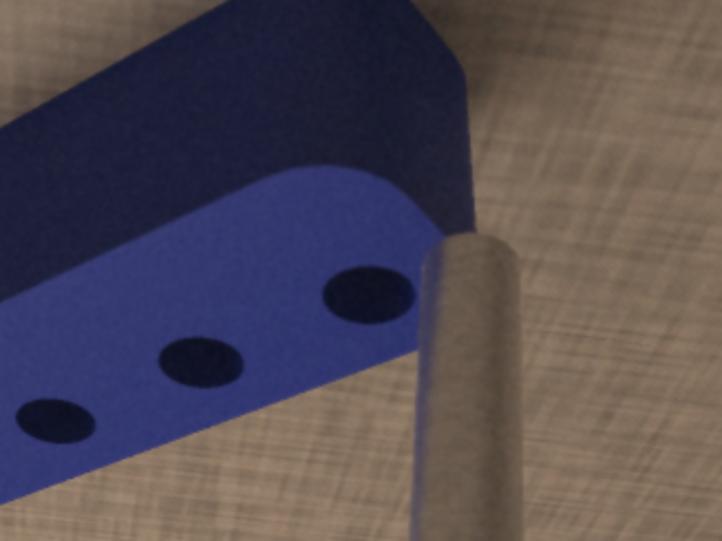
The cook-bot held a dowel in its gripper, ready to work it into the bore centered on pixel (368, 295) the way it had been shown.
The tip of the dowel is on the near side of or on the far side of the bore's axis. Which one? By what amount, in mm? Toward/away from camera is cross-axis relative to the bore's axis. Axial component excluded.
near side, 12 mm
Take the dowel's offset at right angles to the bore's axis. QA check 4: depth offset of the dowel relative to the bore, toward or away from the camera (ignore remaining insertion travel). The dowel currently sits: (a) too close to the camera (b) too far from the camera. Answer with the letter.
a
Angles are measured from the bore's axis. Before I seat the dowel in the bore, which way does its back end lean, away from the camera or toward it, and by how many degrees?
Toward the camera, by 3 degrees.
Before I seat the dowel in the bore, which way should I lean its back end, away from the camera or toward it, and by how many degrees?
Away from the camera, by 3 degrees.
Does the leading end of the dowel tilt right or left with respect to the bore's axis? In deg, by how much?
right, 4°
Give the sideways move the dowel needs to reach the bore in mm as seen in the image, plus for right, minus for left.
-10 mm
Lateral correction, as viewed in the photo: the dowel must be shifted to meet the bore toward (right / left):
Left
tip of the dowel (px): (471, 257)
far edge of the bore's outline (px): (371, 324)
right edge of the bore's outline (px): (415, 294)
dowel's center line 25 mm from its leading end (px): (467, 473)
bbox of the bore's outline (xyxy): [322, 265, 415, 324]
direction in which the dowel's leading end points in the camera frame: [0.14, -0.75, 0.65]
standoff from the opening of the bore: 5 mm
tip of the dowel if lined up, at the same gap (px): (369, 334)
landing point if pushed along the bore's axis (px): (469, 218)
